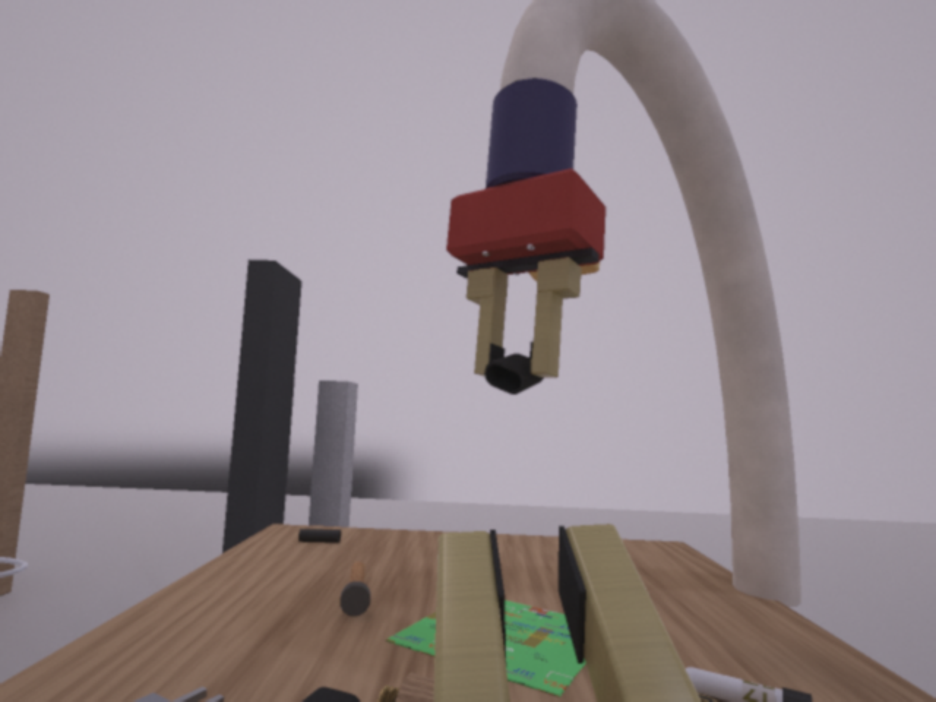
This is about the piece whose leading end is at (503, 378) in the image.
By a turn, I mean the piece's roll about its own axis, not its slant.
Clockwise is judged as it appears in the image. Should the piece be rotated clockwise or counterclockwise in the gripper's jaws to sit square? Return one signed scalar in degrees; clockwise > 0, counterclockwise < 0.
-21
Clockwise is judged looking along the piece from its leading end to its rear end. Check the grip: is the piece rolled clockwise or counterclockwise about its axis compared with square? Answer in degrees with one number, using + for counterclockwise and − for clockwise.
-21
